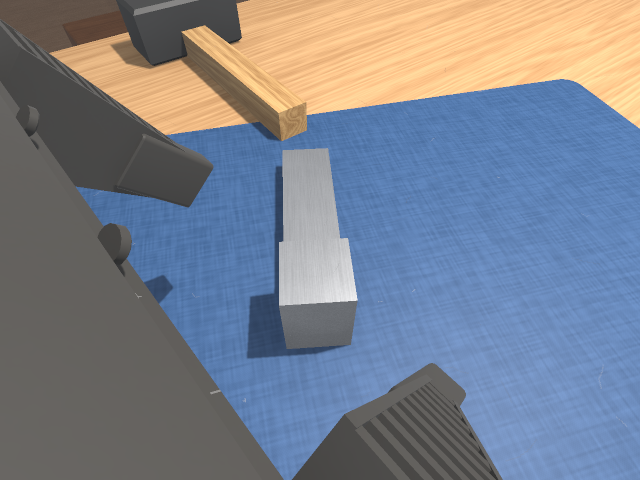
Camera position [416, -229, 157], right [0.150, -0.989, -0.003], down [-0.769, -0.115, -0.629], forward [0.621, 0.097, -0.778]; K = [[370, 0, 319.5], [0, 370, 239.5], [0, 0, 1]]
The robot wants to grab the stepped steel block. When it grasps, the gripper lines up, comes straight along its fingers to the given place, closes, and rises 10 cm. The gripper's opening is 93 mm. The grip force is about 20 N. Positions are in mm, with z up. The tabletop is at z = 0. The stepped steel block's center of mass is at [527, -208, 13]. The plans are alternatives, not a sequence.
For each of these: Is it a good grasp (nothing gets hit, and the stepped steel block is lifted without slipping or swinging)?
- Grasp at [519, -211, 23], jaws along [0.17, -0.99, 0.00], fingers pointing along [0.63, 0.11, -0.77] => Yes.
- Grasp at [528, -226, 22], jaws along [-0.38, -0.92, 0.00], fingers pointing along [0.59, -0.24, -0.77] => No.
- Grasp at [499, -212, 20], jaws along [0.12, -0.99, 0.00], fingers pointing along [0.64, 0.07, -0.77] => Yes.
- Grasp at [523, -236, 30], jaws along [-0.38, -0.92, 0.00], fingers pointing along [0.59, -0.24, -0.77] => No.
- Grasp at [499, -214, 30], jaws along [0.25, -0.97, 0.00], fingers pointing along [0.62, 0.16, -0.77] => Yes.
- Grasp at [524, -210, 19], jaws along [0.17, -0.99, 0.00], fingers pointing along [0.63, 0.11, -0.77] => Yes.
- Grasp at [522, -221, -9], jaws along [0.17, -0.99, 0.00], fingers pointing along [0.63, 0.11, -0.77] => No.
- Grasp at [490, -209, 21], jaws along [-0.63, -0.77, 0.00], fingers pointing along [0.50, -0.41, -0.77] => No.
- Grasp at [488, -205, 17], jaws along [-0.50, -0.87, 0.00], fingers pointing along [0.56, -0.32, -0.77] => No.
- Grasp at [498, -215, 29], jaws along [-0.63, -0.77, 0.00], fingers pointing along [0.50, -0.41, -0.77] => Yes.
